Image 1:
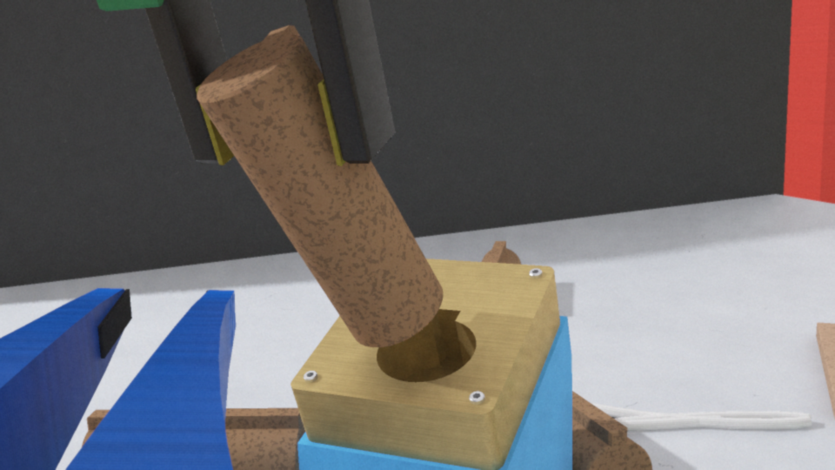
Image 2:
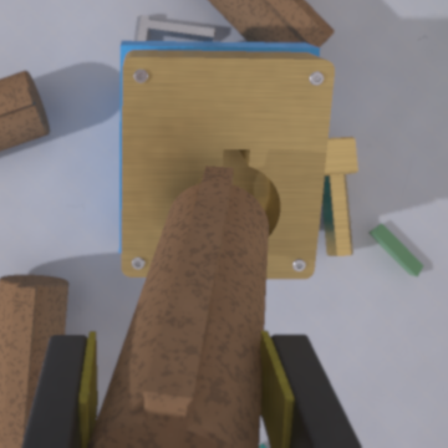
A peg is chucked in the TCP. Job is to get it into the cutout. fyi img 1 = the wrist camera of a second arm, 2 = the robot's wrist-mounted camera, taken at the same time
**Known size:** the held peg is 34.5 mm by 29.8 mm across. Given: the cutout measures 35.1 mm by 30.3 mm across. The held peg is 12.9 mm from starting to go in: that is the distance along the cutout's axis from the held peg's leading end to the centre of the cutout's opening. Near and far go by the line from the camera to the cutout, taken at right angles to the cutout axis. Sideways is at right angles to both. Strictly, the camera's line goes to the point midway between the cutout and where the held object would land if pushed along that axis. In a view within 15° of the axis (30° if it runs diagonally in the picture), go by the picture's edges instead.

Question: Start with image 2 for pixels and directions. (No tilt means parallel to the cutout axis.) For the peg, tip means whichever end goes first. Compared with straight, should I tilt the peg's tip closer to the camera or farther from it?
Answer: Farther from the camera.
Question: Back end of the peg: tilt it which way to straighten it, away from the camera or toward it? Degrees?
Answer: Toward the camera, 4°
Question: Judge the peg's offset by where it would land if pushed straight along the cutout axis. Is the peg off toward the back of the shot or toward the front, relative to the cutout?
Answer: Toward the front
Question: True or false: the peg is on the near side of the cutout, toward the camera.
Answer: True
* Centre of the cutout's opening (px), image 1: (426, 348)
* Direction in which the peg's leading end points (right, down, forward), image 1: [0.42, 0.75, 0.51]
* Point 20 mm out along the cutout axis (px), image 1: (414, 294)
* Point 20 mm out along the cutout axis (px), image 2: (243, 235)
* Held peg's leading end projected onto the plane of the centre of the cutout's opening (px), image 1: (406, 346)
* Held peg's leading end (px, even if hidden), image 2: (217, 225)
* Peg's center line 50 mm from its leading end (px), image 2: (195, 341)
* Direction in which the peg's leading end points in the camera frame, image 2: [0.21, -0.40, 0.89]
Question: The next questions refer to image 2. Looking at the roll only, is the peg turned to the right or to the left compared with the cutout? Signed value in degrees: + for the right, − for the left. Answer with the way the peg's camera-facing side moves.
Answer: -1
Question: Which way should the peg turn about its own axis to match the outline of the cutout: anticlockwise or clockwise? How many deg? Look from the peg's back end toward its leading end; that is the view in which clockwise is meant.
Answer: Clockwise, 1 degree
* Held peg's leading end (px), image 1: (398, 312)
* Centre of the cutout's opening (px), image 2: (233, 209)
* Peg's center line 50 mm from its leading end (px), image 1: (317, 178)
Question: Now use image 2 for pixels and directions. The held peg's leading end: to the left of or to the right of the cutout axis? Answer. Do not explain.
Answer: Left
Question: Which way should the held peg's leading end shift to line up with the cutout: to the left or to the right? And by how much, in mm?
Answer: Right, 6.1 mm
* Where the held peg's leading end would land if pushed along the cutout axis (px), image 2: (212, 209)
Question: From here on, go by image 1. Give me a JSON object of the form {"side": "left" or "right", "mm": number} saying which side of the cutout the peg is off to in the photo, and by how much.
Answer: {"side": "left", "mm": 5.7}
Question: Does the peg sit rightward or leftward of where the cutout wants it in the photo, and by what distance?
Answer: Leftward, 5.7 mm
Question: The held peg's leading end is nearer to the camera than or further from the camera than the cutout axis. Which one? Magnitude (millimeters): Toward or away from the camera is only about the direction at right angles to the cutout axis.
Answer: Further, 3.3 mm
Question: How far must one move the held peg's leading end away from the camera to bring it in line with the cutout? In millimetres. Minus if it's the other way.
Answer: -3.3
